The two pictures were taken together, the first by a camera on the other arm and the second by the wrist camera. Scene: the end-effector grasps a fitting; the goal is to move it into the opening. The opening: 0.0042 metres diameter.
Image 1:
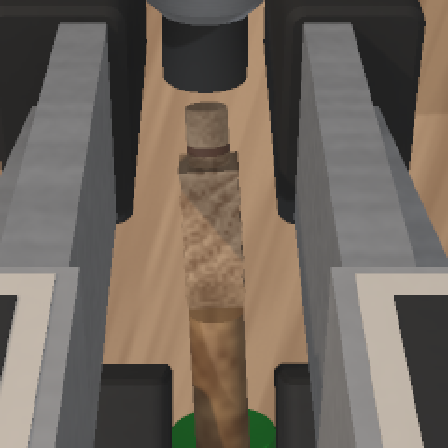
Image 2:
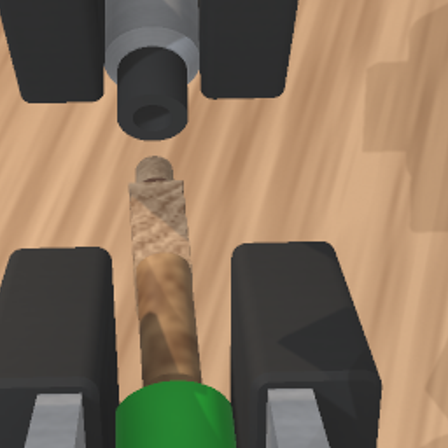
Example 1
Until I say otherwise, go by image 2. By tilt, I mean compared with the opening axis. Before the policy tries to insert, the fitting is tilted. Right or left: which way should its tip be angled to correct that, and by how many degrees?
Right, 3 degrees

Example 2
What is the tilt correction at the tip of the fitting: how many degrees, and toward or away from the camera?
12° toward the camera

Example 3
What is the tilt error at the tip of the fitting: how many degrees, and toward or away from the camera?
12° away from the camera

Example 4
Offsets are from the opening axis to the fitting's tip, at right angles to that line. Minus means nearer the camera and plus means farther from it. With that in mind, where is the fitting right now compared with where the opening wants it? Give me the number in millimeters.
+2.9 mm
